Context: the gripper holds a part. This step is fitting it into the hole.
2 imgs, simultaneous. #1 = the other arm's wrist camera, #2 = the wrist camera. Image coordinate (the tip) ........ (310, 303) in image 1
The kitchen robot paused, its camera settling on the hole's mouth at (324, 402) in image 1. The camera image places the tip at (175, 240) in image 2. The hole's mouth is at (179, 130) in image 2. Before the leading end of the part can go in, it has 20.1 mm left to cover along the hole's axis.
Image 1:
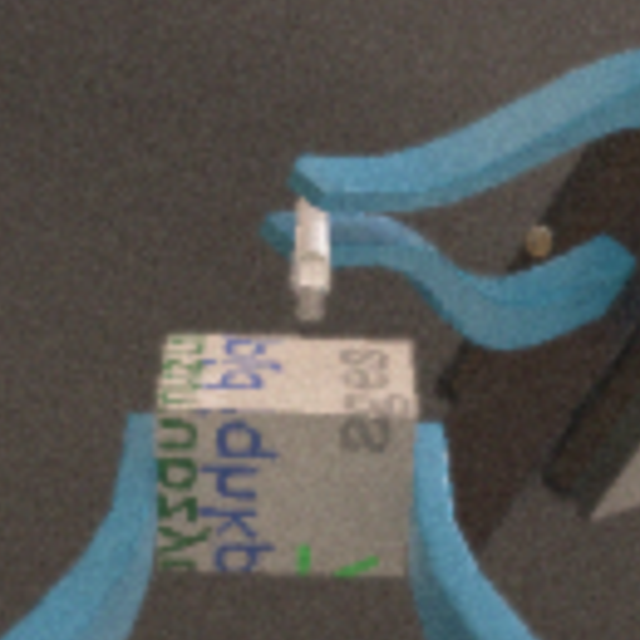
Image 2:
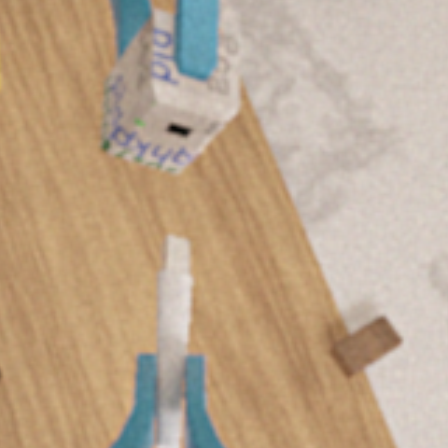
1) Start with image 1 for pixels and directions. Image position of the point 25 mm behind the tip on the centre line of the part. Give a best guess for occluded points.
(312, 211)
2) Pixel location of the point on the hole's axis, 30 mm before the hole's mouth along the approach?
(324, 271)
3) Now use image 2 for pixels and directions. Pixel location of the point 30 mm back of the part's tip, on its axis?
(168, 413)
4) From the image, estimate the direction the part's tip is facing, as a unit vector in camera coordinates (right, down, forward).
[0.04, -0.94, 0.34]
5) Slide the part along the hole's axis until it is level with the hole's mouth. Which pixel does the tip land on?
(179, 135)
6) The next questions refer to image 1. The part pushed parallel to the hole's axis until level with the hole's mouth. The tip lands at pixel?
(309, 394)
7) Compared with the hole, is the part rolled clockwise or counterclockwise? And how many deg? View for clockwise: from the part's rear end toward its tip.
Can't tell exactly from this view: somewhere between 25.0 deg clockwise and 7.0 deg counterclockwise. A closer look or another angle would help.
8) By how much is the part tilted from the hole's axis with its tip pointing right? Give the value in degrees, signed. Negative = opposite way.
0.0
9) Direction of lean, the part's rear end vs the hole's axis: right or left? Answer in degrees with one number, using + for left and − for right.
0.0
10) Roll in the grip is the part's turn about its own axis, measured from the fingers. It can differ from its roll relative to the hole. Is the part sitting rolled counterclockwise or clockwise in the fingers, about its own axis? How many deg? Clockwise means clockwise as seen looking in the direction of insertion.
Unclear from this view: somewhere between 53.0 deg clockwise and 22.0 deg clockwise. I'd look again from closer, or from another side.
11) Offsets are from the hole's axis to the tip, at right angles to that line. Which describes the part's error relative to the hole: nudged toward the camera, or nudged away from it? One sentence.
It's nudged toward the camera.
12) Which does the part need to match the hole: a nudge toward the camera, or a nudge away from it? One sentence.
It needs a nudge away from the camera.
